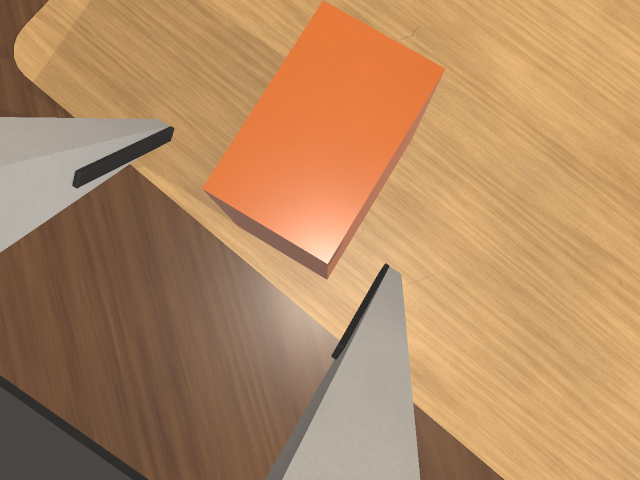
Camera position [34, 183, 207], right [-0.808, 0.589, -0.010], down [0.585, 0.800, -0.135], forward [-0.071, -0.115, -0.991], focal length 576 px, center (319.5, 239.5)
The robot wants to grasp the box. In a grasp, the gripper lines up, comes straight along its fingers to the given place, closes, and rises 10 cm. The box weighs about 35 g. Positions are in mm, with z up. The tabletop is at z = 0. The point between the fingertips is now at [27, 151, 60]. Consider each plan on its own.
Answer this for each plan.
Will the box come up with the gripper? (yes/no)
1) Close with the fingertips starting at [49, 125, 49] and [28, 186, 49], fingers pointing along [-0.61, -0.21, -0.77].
no
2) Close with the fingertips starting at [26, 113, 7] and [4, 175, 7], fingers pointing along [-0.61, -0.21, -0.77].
yes
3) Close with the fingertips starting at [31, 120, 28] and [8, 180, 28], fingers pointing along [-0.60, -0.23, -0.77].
yes
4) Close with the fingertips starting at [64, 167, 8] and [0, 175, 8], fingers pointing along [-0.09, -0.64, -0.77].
no
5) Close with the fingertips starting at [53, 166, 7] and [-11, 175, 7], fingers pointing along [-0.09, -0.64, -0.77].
no
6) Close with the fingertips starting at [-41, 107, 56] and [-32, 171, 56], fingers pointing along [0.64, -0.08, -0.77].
no
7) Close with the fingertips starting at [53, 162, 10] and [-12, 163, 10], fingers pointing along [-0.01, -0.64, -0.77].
no
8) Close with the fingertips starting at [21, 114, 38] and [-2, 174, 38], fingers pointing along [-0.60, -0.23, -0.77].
yes
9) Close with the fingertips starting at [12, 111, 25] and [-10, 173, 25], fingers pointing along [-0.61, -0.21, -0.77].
yes
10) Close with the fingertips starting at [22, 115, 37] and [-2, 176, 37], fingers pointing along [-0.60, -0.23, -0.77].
yes
